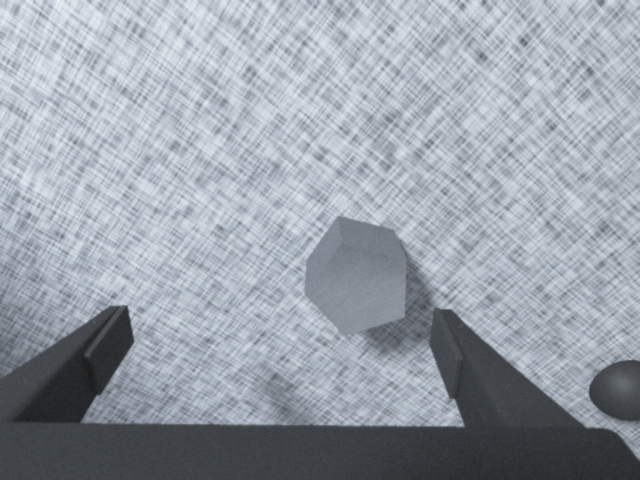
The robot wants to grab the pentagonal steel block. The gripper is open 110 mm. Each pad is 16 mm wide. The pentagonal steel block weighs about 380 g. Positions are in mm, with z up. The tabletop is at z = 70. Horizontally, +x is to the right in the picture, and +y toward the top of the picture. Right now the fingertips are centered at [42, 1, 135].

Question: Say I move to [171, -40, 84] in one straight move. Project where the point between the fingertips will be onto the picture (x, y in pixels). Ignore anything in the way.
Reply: [542, 333]

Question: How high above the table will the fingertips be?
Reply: 14 mm

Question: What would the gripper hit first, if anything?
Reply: The pentagonal steel block

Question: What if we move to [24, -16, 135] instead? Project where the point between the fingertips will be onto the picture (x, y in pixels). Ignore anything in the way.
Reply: [236, 362]
